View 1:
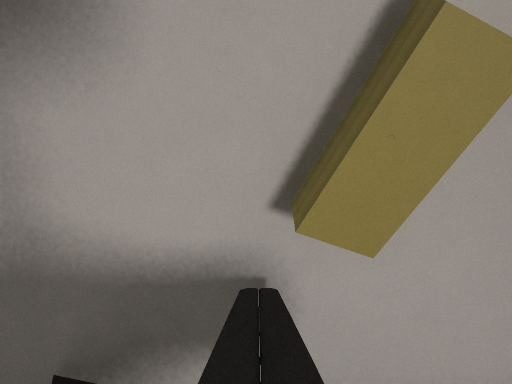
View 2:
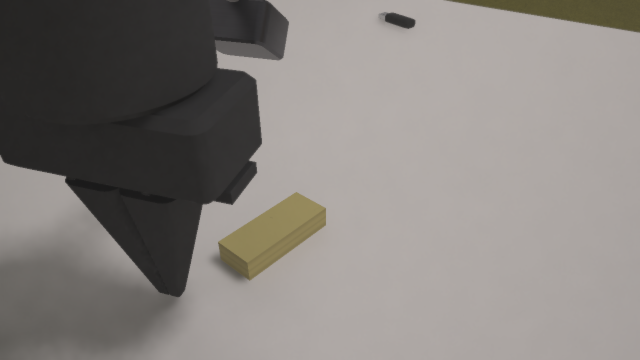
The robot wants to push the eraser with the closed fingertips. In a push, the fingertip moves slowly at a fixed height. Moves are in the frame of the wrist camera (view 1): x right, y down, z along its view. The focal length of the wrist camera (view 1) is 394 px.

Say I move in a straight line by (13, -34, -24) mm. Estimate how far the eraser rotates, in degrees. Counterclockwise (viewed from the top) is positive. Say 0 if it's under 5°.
-9

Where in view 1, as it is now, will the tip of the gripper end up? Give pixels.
(309, 184)
